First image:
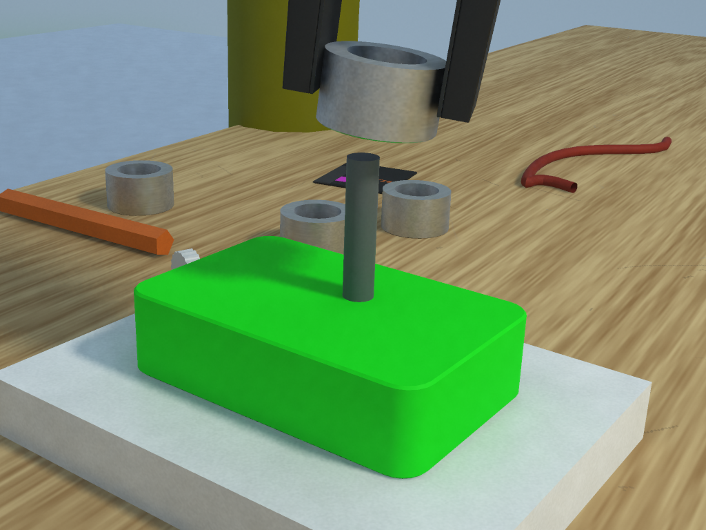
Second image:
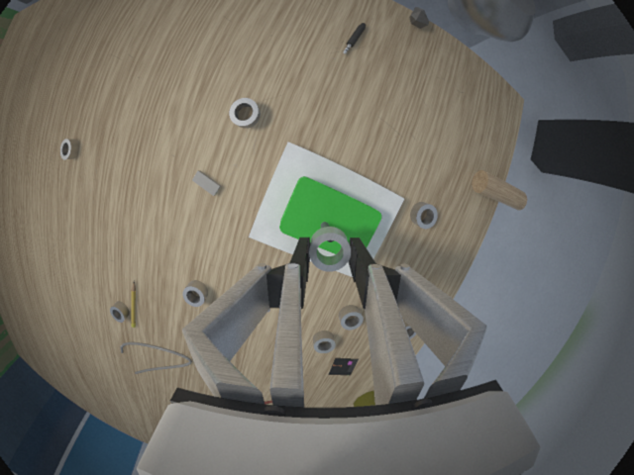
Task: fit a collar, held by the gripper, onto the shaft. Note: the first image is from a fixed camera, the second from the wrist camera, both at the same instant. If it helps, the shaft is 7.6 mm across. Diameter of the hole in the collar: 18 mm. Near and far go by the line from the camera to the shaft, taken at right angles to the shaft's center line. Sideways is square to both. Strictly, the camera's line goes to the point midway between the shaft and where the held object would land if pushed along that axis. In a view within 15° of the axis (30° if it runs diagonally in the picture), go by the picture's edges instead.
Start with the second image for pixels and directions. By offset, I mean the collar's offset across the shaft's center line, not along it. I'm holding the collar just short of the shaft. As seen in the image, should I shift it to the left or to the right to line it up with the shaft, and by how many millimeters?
To the right, 3.4 mm
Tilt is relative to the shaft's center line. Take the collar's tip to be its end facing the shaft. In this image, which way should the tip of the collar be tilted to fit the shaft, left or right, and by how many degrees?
Left, 6 degrees
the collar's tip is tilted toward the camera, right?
no
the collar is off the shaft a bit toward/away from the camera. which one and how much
away, 2.1 mm
